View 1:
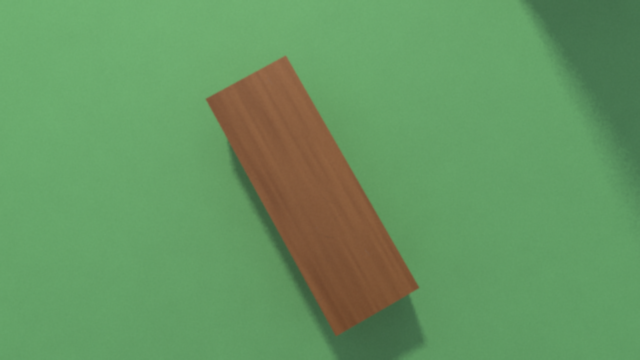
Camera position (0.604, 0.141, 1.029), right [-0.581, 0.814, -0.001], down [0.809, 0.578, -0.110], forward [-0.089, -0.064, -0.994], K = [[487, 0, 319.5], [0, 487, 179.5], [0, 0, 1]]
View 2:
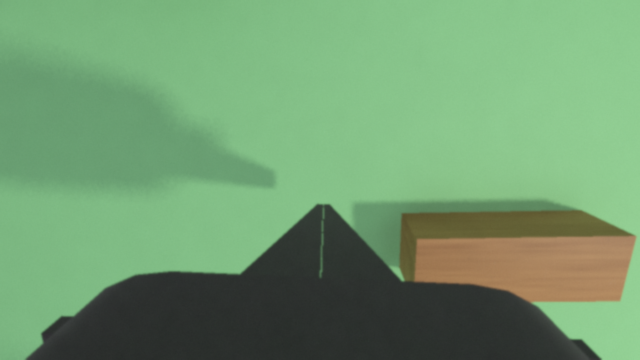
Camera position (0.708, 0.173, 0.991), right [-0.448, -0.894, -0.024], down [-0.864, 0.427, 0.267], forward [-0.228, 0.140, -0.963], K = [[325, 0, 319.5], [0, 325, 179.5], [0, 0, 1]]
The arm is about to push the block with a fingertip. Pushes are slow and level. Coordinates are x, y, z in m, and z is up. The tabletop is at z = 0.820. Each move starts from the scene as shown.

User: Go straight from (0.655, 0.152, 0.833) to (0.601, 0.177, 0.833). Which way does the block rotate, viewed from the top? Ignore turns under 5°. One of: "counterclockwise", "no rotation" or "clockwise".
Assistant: counterclockwise

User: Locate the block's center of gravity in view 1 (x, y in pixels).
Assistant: (311, 194)

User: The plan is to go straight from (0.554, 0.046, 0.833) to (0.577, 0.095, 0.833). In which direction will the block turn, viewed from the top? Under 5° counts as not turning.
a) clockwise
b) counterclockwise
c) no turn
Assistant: c
